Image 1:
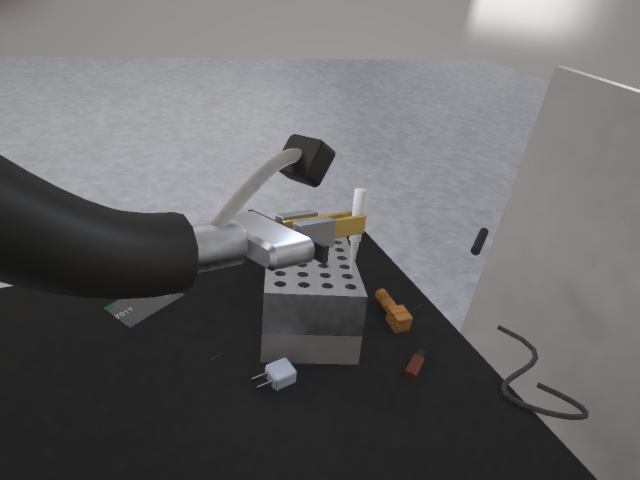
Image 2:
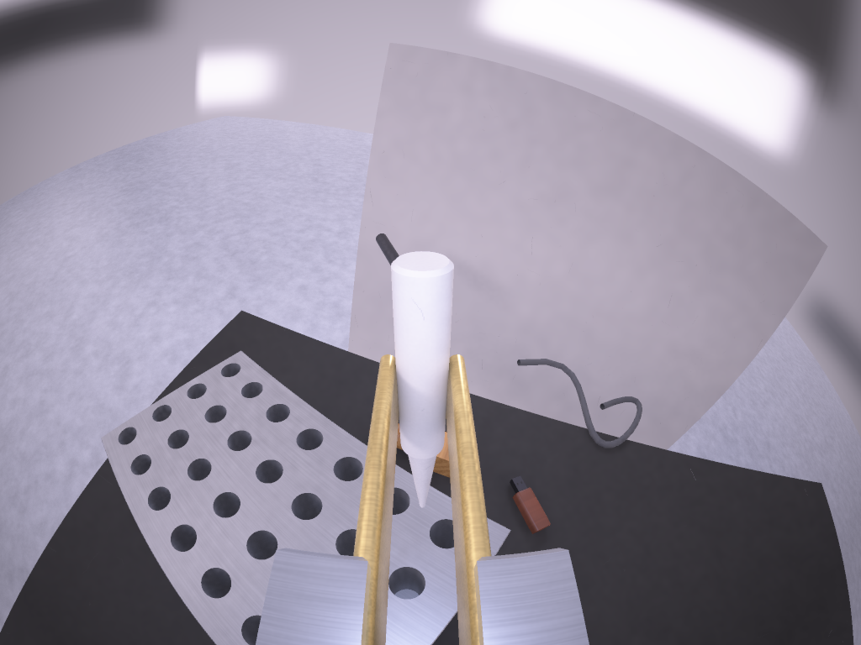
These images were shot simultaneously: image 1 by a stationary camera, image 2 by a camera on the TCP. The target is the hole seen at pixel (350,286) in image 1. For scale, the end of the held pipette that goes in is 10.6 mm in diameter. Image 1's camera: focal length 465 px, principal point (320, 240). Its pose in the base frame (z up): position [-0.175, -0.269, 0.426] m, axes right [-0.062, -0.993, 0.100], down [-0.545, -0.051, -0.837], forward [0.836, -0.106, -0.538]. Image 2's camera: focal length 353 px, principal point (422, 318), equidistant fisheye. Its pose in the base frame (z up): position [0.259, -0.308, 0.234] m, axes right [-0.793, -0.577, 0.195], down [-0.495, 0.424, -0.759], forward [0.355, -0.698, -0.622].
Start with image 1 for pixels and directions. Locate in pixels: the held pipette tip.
(351, 273)
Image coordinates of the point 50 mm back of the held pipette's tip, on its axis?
(355, 234)
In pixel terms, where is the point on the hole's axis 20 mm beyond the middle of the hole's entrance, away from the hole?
(352, 271)
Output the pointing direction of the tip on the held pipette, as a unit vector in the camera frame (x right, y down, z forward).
[-0.09, 0.94, 0.32]
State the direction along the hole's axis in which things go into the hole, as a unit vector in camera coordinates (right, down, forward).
[-0.09, 0.93, 0.37]
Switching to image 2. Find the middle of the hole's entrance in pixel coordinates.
(446, 533)
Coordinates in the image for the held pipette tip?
(422, 505)
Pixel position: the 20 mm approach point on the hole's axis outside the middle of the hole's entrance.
(451, 514)
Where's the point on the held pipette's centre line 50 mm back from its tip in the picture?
(422, 427)
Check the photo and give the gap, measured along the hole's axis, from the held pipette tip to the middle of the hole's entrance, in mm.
10.3 mm
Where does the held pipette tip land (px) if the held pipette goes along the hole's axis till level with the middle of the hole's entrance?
(421, 515)
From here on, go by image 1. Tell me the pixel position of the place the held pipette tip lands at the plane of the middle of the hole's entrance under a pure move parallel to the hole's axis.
(350, 281)
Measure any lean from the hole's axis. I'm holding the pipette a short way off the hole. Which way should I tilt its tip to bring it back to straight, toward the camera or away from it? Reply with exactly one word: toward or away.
away
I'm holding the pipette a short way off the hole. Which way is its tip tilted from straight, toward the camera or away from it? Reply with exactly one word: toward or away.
toward
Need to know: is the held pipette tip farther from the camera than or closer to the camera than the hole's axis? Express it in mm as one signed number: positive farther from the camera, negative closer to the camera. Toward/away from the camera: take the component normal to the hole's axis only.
+13.5
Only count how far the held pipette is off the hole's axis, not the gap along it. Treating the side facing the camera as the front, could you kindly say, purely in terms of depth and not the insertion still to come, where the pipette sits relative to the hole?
Behind it
